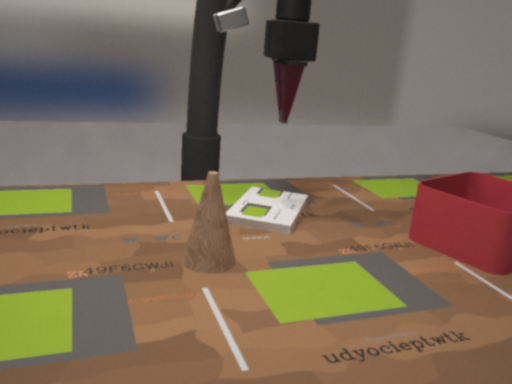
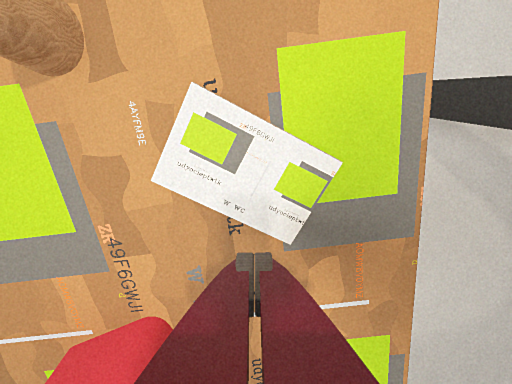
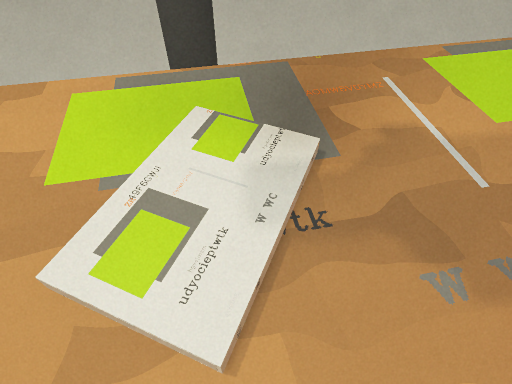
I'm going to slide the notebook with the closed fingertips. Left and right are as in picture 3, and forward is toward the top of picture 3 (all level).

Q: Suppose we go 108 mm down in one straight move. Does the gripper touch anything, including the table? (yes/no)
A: no
